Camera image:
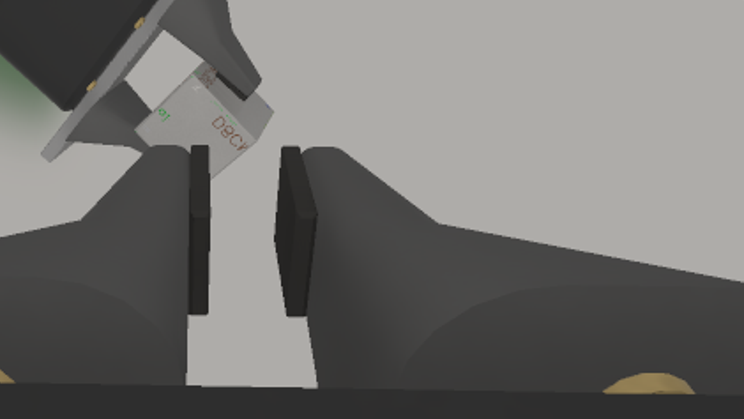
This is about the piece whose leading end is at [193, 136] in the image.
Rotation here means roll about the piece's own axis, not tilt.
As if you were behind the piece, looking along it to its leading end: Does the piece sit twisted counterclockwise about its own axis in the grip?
Yes

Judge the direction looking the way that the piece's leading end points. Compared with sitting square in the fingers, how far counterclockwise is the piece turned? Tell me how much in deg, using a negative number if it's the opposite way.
5

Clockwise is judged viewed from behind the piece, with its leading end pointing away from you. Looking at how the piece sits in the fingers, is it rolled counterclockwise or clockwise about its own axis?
Counterclockwise
